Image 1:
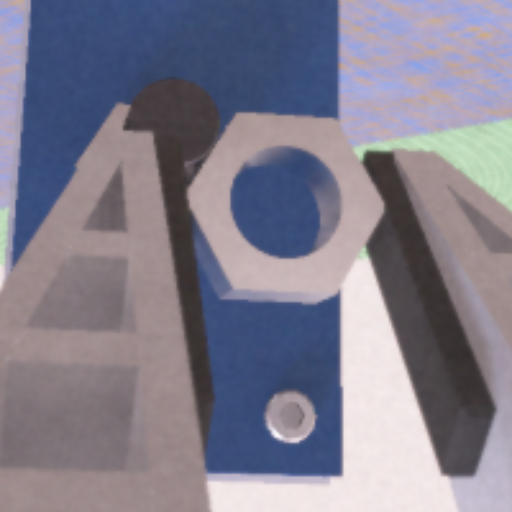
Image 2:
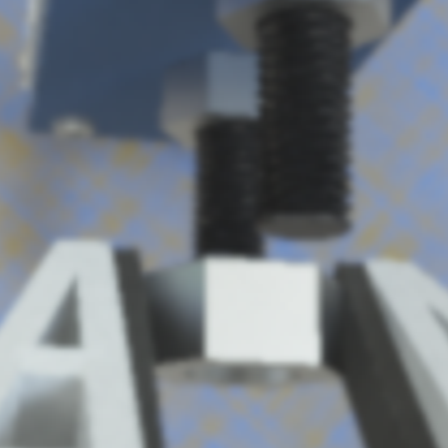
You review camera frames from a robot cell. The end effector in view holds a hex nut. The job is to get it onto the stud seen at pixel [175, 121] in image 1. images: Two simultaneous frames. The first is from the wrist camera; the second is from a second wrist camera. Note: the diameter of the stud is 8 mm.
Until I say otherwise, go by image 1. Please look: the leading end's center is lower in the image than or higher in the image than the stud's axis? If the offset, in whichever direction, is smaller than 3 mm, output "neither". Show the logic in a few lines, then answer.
Leading end at [267, 217], stud at [175, 121]
Gap along the axis ≈ 5.9 mm
Pushed straight on, it lands at [253, 231]
Its miss has a component of 108.1 px toward the bottom of the picture
Scale that way ≈ 11.83 px/mm
Offset = 108.1 / 11.83 = 9.1 mm
Answer: Lower
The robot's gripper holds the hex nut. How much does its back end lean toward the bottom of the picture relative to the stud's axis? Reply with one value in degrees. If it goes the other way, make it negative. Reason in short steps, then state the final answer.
Leading end at [267, 217]
10 mm back along its center line: [295, 193]
If it were straight, that would be at [296, 189]
The difference has a component of 4.1 px toward the bottom of the picture
At about 14.14 px/mm, that's 4.1 / 14.14 = 0.3 mm
Its back end leans asin(0.3 / 10) = 2° that way, so its leading end points toward the top of the picture
Answer: 2
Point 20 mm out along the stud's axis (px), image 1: [212, 41]
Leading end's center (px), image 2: [242, 278]
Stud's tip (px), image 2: [303, 231]
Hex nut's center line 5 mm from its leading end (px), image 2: [241, 349]
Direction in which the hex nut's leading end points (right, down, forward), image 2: [0.03, -0.96, 0.29]
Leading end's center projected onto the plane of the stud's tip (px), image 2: [243, 198]
